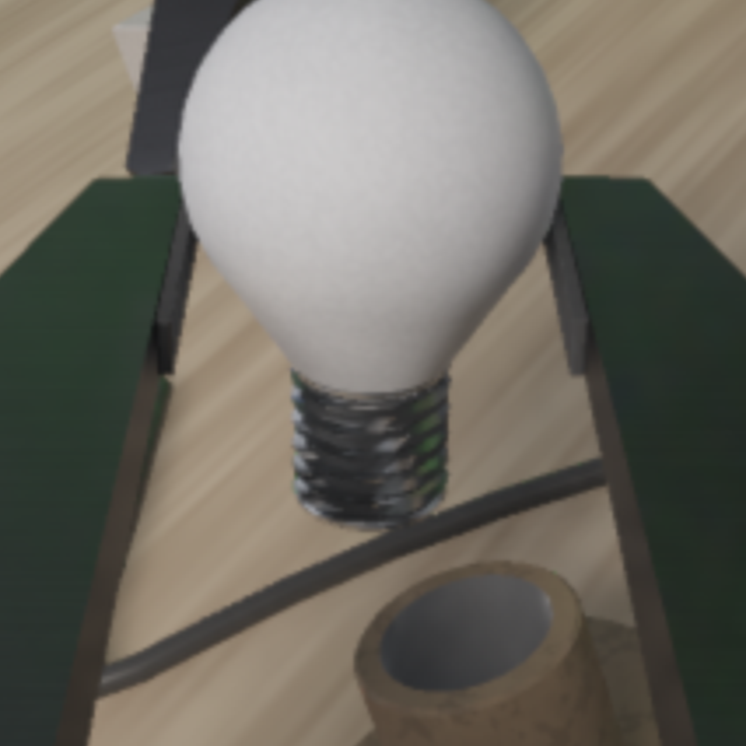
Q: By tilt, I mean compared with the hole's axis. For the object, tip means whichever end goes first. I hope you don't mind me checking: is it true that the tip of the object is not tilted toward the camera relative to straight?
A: Yes

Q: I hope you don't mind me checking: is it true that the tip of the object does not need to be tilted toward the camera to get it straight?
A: No

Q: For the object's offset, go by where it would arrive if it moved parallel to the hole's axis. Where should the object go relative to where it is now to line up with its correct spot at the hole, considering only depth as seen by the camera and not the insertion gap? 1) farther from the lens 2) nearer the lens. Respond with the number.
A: 2

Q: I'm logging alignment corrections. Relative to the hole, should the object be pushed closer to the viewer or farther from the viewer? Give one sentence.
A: It should be pushed closer to the viewer.

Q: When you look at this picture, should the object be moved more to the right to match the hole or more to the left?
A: right

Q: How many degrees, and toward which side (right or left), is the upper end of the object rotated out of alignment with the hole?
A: 17° to the right

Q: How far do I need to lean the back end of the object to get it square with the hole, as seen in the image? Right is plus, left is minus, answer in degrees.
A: -17°

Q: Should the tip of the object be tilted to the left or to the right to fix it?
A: The tip should be tilted to the right.
